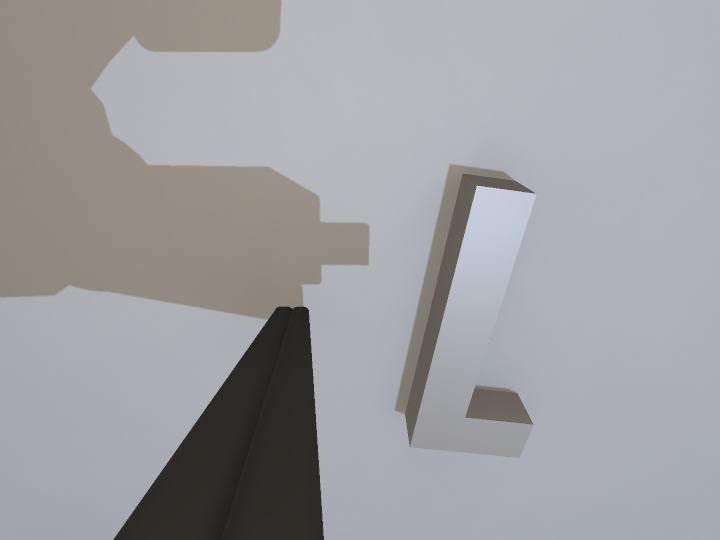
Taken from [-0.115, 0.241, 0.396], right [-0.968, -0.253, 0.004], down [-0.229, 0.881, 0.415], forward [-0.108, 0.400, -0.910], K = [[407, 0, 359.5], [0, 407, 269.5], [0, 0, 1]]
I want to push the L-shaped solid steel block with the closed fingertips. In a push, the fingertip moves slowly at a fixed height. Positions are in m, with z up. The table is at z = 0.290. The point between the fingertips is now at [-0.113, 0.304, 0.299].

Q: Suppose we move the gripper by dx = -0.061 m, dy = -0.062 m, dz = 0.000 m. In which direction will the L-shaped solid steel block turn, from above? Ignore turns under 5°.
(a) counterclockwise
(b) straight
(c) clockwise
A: c

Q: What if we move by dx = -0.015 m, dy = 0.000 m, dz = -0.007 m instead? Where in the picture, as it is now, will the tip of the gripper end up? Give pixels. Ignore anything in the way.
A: [346, 321]

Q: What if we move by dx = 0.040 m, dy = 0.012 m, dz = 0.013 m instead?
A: [119, 357]

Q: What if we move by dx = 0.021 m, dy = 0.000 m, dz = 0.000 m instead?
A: [219, 306]
